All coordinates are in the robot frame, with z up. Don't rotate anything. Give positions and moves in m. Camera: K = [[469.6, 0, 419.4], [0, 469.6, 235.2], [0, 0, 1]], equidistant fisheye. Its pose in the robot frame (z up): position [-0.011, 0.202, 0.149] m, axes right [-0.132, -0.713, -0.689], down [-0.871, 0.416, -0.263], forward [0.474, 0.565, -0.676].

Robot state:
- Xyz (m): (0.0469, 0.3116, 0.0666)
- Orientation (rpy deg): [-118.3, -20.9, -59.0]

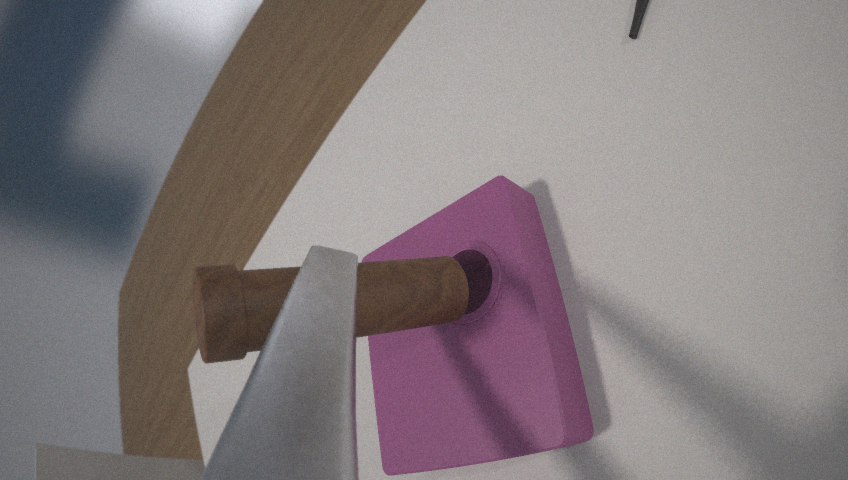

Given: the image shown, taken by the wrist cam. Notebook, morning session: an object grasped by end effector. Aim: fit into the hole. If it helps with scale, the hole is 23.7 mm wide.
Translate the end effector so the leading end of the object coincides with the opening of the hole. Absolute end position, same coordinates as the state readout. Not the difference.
(0.0492, 0.3074, 0.0614)
